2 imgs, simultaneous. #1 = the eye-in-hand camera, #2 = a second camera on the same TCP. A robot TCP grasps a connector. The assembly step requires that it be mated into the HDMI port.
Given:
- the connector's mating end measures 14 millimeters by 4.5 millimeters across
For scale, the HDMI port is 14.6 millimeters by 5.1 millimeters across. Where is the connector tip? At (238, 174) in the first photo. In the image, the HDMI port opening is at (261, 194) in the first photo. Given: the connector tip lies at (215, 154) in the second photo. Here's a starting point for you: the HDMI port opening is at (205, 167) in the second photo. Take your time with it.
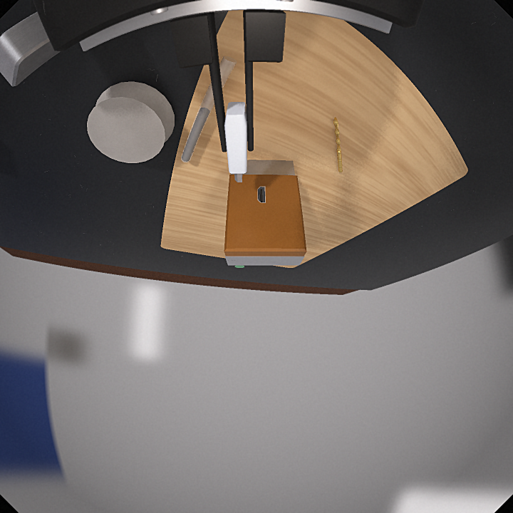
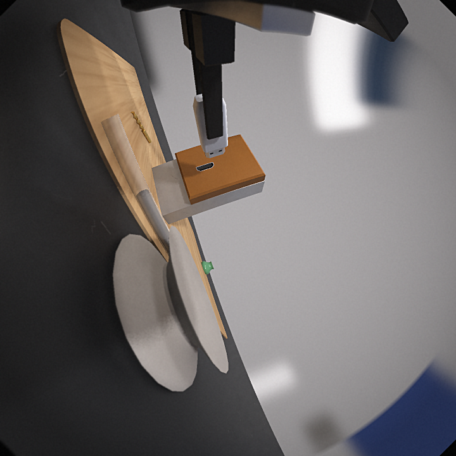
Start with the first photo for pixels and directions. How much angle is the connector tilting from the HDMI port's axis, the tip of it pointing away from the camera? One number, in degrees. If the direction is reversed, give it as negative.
-1
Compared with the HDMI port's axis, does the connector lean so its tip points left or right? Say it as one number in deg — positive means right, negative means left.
-1
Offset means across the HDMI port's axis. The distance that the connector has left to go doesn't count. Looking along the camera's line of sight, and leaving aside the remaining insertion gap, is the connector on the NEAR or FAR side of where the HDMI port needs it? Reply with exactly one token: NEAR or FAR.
NEAR
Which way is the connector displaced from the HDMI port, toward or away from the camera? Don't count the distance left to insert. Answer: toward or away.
toward
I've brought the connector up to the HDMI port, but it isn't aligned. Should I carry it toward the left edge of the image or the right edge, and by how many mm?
The right edge, 15.1 mm
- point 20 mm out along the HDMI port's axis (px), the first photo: (262, 176)
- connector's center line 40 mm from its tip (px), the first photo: (236, 120)
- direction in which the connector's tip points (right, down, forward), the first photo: [-0.03, 0.37, 0.93]
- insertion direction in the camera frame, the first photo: [-0.01, 0.35, 0.94]
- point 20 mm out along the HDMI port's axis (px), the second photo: (202, 151)
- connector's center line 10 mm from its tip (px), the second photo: (214, 144)
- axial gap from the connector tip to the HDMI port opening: 29.2 mm
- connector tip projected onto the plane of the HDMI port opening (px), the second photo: (217, 177)
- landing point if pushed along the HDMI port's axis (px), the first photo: (241, 201)
